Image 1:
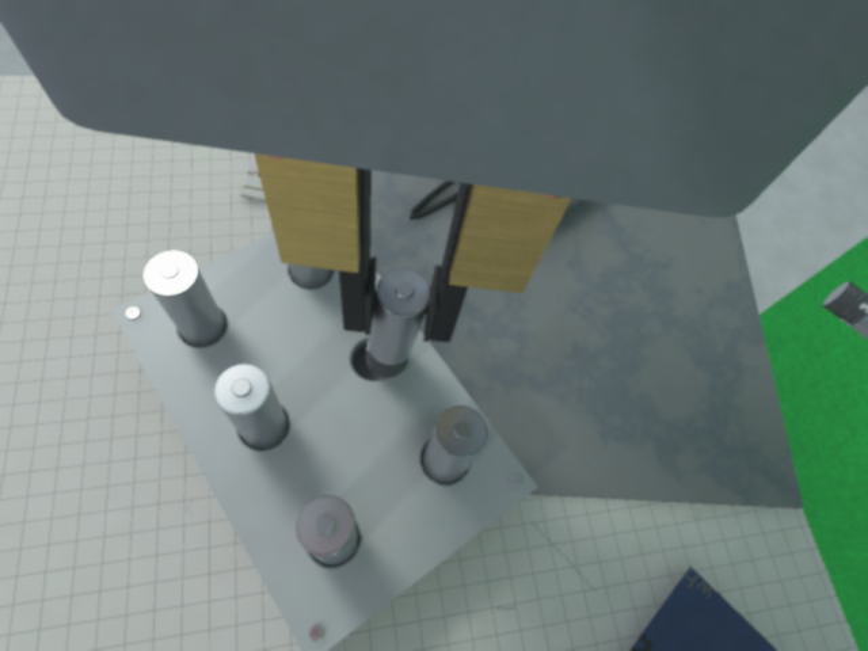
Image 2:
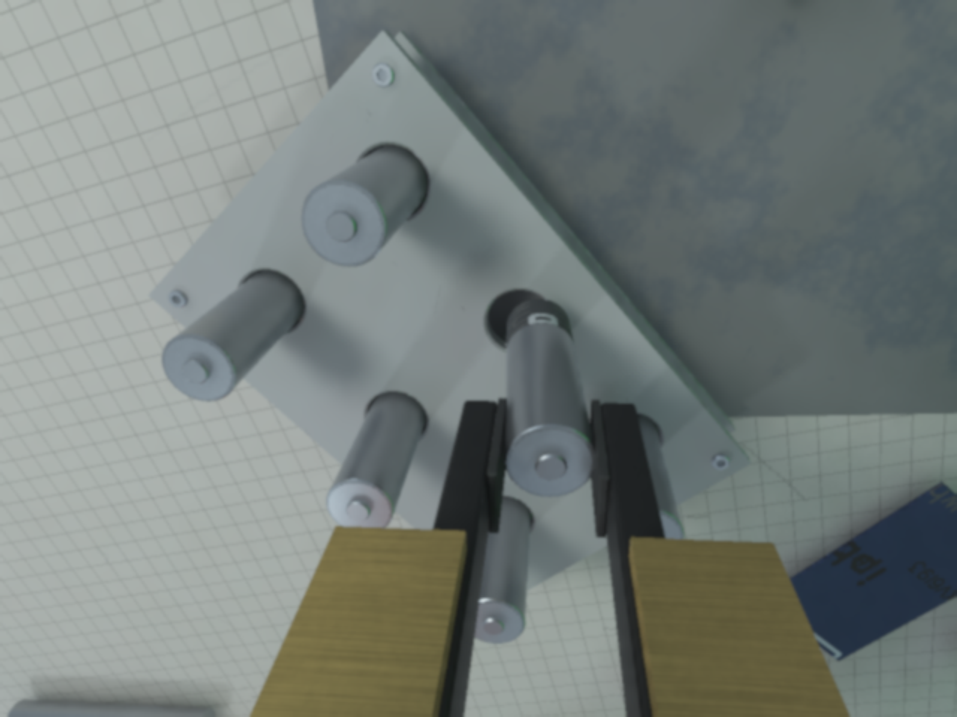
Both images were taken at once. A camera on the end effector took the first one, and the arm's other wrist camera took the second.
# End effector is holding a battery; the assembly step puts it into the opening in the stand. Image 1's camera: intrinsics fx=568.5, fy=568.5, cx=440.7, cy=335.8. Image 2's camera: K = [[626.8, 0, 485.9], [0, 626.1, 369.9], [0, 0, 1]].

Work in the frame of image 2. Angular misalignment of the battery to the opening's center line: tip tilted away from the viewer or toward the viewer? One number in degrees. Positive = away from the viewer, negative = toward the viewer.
-2
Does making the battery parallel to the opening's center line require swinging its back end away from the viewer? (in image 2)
No
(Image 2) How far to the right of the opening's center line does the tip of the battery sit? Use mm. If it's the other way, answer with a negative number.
4.2
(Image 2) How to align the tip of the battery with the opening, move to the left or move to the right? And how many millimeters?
4.2 mm left
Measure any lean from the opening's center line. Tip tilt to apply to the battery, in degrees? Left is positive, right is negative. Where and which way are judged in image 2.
-4°
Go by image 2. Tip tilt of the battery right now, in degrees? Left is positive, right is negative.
+4°
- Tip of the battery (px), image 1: (386, 357)
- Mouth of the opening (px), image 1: (374, 358)
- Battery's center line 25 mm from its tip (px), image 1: (394, 329)
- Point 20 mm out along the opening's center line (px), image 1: (375, 334)
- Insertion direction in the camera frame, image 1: [-0.12, 0.42, 0.90]
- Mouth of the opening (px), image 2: (520, 322)
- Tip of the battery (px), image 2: (538, 327)
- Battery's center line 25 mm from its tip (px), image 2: (543, 382)
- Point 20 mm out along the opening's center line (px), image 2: (515, 361)
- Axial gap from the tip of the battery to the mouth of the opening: 2.3 mm
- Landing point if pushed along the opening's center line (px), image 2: (538, 323)
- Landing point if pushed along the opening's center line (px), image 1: (386, 360)
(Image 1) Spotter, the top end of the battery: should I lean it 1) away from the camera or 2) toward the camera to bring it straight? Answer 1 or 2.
1
